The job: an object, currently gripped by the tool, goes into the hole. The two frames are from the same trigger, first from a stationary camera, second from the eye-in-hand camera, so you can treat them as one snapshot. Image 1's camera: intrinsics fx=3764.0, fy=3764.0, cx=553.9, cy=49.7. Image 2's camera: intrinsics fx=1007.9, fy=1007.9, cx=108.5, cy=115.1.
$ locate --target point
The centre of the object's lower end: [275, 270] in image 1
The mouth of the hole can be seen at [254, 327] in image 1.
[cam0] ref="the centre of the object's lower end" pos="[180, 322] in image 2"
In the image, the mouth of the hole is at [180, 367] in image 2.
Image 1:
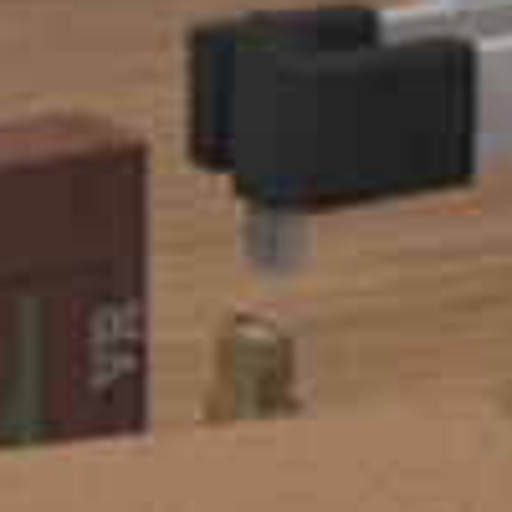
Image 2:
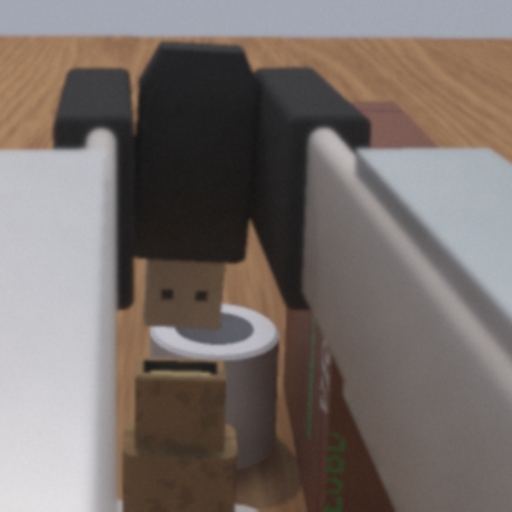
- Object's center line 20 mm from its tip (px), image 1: [277, 156]
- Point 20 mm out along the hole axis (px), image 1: [256, 215]
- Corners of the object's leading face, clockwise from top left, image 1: [244, 264], [266, 261], [305, 275], [284, 278]
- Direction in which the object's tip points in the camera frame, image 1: [-0.03, 0.98, 0.18]
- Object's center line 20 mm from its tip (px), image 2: [189, 202]
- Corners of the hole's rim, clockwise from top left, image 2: [143, 359], [217, 361], [218, 375], [142, 372]
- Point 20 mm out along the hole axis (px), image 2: [181, 251]
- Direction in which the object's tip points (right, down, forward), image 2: [-0.05, 0.96, 0.26]
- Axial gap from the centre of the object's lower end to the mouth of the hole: 9.6 mm
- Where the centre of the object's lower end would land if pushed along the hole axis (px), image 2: [180, 378]
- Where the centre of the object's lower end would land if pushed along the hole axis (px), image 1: [274, 323]

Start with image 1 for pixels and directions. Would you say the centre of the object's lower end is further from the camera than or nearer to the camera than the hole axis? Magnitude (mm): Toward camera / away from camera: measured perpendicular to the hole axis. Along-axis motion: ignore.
Further, 1.9 mm

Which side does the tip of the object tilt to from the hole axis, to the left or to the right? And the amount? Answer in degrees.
Left, 0.2°

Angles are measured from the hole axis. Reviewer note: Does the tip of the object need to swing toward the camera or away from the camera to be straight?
The tip needs to swing 4.0° away from the camera.

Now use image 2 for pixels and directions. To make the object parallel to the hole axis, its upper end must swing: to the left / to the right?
Left

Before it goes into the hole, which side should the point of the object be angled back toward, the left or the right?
It should be angled back toward the right.
